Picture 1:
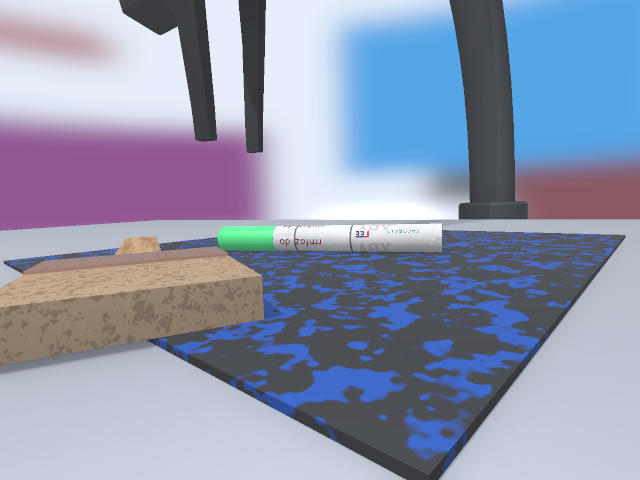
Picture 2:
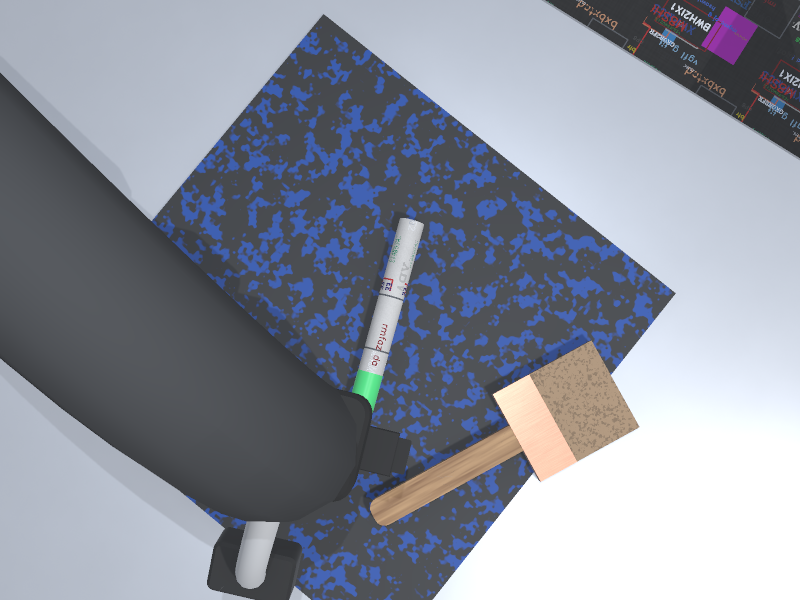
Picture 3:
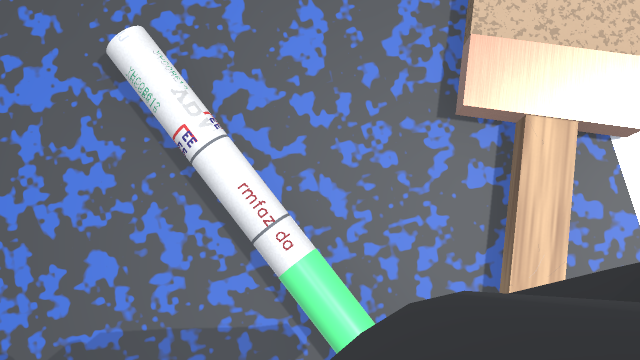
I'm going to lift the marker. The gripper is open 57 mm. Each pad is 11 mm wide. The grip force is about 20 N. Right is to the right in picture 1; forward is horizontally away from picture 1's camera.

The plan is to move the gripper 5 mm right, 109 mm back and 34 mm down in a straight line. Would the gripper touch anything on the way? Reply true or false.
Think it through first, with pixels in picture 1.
Path of the gripper's tip: (233, 146) to (189, 191)
Height above the table: 71 mm to 37 mm
Nothing is in the way.
Answer: false
